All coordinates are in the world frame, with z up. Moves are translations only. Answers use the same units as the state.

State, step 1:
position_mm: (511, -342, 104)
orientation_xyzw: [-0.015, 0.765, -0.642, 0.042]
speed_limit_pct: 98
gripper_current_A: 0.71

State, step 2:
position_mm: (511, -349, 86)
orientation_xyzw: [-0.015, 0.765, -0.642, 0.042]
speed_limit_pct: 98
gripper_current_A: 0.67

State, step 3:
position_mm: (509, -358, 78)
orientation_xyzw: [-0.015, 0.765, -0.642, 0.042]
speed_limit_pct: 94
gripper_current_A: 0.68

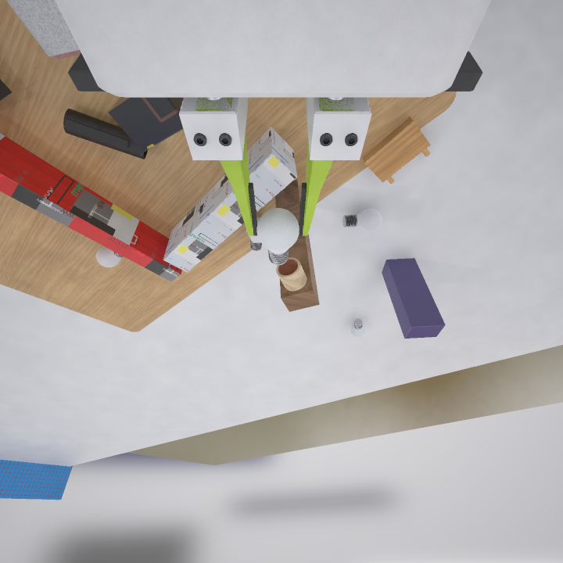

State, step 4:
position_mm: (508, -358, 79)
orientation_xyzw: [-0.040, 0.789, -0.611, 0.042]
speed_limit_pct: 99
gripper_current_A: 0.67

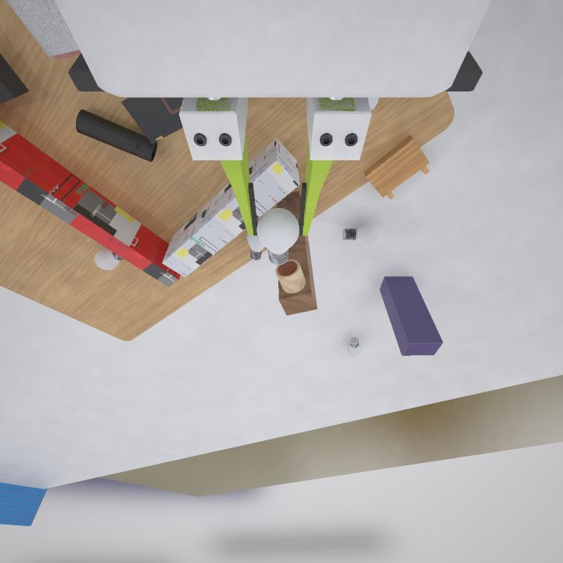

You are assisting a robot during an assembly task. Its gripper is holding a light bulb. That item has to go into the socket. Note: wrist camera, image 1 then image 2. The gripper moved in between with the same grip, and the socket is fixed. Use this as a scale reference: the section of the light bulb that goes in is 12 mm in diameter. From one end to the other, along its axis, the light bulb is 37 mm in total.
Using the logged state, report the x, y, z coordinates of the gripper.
(508, -358, 79)

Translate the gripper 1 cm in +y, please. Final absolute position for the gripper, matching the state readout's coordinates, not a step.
(508, -348, 79)

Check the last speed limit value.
99%
